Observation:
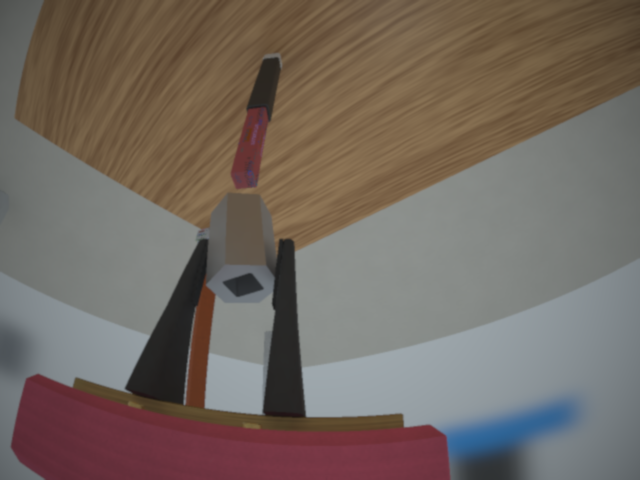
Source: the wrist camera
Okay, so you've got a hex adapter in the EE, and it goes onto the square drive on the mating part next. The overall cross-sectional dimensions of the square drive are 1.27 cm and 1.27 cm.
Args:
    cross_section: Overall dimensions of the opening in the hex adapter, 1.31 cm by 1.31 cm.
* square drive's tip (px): [243, 182]
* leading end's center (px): [241, 214]
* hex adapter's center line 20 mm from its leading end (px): [242, 243]
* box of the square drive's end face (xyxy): [231, 174, 254, 189]
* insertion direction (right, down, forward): [-0.03, -0.83, 0.56]
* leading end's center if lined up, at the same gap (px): [237, 214]
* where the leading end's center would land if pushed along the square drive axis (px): [247, 181]
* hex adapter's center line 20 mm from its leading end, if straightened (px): [236, 248]

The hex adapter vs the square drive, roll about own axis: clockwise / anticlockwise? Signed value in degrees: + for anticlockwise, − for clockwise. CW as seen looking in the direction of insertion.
11

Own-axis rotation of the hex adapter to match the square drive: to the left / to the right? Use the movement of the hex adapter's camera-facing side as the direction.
right

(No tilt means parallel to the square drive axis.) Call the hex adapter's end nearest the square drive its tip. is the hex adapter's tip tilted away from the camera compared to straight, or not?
yes

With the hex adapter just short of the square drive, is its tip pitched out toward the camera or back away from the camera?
Back away from the camera

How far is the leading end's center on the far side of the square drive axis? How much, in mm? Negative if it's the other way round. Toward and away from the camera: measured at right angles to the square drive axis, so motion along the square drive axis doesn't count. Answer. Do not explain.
-1.0

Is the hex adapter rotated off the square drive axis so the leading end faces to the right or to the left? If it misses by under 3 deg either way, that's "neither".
left

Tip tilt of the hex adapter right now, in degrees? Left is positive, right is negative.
+7°
